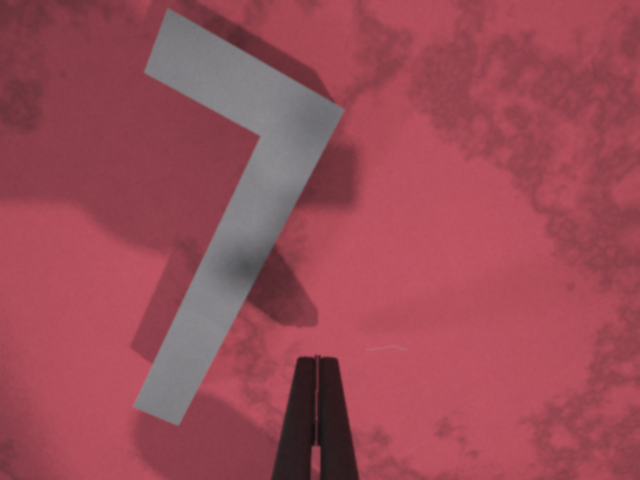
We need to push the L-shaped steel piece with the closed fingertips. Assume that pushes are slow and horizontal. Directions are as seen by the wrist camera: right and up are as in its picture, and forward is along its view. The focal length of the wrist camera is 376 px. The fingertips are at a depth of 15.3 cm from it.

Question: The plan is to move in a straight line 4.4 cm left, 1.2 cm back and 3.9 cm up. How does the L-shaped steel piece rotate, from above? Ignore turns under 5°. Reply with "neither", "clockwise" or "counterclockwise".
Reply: clockwise
